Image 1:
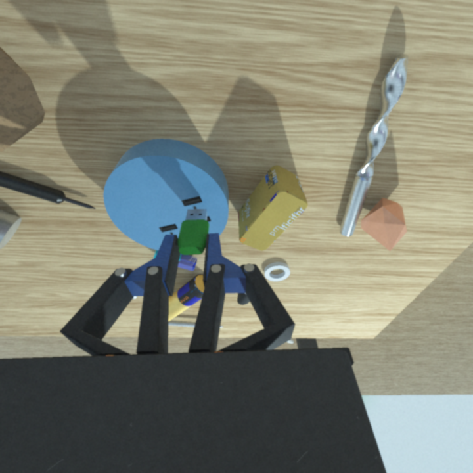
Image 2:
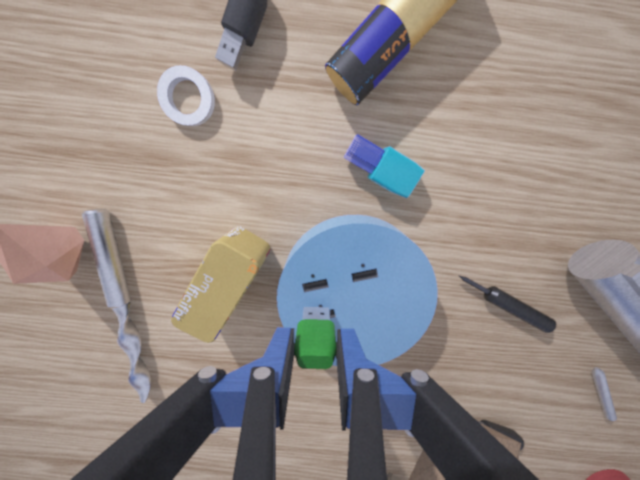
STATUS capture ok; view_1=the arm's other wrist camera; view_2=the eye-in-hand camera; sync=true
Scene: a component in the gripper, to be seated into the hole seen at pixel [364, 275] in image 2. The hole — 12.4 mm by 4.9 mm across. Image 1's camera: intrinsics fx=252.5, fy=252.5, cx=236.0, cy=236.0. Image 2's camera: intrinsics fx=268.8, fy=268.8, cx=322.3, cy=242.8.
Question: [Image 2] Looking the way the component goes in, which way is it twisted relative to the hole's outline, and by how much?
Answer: Clockwise, 14°
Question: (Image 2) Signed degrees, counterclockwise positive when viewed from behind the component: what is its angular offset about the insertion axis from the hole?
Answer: -14
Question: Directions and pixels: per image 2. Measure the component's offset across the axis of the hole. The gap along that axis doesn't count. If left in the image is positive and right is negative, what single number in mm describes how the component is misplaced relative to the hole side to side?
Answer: +25.1 mm
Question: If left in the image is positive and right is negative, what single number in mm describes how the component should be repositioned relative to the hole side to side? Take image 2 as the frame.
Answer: -25.1 mm
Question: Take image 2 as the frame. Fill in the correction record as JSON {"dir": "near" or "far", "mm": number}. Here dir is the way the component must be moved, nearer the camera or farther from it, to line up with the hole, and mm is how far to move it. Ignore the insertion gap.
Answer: {"dir": "near", "mm": 12.8}
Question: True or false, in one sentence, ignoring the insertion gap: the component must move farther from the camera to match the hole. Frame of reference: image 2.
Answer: False, it must not move farther from the camera.
